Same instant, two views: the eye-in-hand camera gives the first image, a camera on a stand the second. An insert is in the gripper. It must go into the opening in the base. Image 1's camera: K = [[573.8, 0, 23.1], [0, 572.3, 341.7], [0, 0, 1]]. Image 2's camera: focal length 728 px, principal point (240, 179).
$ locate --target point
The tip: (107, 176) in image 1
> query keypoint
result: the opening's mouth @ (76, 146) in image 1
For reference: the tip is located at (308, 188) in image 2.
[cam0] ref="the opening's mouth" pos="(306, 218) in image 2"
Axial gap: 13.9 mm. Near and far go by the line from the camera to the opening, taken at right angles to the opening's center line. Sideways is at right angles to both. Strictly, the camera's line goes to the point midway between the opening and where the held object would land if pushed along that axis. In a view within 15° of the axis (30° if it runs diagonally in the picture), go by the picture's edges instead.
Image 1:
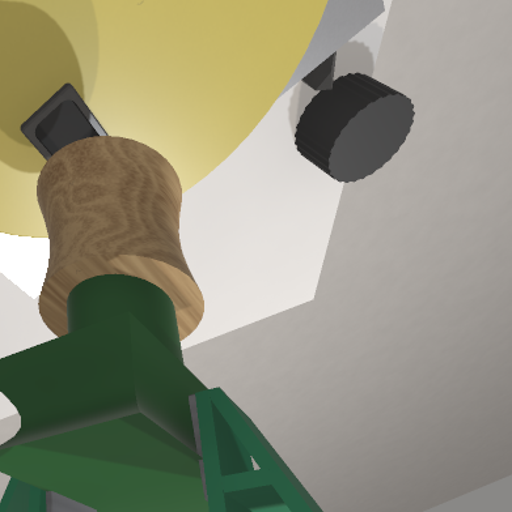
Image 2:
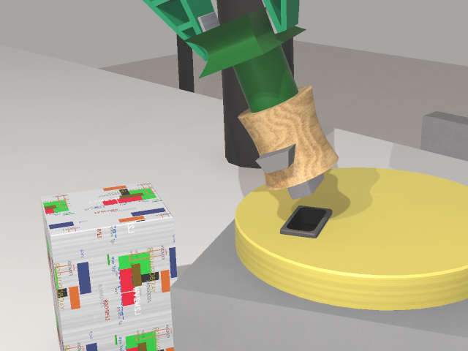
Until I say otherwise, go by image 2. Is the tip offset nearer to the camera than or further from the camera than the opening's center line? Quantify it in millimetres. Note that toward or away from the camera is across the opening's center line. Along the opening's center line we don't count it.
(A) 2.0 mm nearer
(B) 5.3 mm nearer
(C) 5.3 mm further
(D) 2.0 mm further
A

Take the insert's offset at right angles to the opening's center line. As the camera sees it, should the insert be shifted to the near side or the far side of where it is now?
the far side

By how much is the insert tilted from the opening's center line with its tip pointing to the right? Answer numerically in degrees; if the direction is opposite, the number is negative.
21

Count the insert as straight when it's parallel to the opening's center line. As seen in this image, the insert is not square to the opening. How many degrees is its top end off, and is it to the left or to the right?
21 degrees, to the left

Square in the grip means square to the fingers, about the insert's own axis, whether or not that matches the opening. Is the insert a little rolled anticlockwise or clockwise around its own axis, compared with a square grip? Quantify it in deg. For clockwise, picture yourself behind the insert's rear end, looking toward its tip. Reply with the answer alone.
0°

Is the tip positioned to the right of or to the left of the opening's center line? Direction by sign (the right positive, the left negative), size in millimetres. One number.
0.6

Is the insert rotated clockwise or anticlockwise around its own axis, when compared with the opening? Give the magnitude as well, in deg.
0°

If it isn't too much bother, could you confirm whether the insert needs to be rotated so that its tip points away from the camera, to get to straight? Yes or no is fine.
Yes
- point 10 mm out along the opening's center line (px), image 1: (92, 166)
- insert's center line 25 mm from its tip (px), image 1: (116, 262)
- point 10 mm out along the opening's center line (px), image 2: (307, 195)
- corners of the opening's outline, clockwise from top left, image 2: (301, 206), (327, 209), (313, 232), (284, 228)
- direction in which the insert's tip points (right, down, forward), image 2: [0.37, 0.91, 0.20]
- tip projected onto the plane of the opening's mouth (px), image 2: (308, 220)
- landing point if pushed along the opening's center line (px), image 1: (84, 148)
